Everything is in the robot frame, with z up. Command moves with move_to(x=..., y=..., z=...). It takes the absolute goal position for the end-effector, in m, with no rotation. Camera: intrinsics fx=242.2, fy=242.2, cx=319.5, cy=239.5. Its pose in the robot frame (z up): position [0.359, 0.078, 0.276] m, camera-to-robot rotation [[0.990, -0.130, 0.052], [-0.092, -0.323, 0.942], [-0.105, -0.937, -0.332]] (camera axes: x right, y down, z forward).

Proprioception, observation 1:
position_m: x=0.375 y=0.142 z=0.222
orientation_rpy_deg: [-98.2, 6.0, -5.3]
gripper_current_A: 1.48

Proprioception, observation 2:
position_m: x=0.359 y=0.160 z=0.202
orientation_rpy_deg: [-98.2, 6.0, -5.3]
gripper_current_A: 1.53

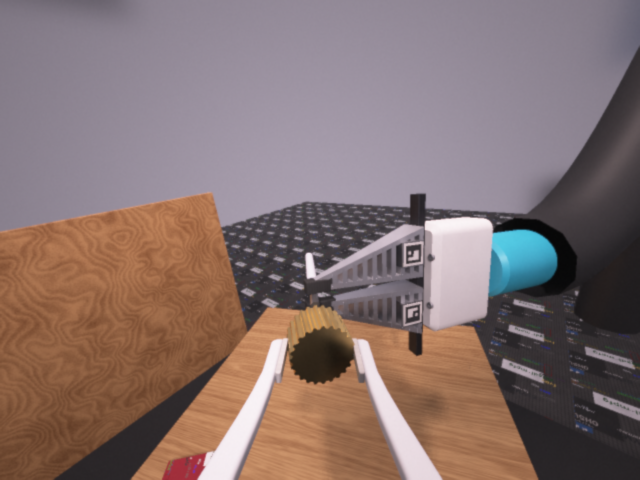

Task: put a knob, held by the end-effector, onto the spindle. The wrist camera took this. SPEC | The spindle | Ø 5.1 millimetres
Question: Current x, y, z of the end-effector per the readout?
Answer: x=0.359 y=0.160 z=0.202

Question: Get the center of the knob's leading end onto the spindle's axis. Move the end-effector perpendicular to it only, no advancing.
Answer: move_to(x=0.360, y=0.160, z=0.201)

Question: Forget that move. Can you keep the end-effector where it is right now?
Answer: move_to(x=0.359, y=0.160, z=0.202)

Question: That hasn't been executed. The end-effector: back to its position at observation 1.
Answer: move_to(x=0.375, y=0.142, z=0.222)
